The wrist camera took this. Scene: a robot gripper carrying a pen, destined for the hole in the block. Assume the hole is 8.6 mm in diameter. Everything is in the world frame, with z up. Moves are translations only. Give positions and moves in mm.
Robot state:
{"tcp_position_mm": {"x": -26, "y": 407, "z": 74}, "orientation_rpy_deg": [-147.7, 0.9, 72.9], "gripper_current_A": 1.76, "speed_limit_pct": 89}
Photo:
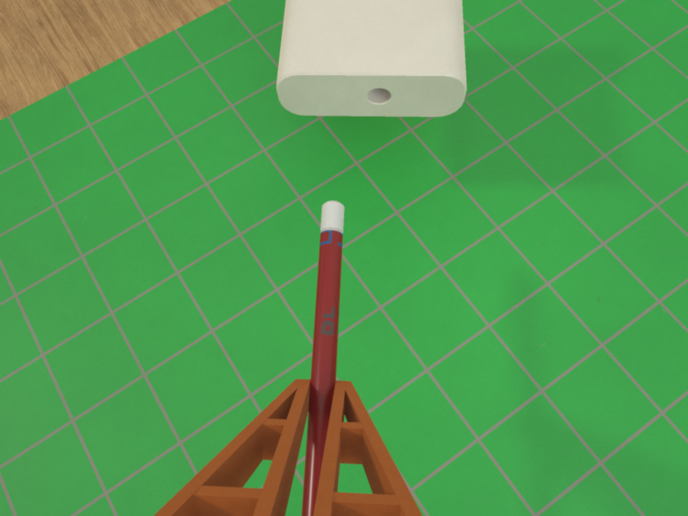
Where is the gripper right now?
{"x": -26, "y": 407, "z": 74}
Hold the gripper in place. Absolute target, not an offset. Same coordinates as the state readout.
{"x": -26, "y": 407, "z": 74}
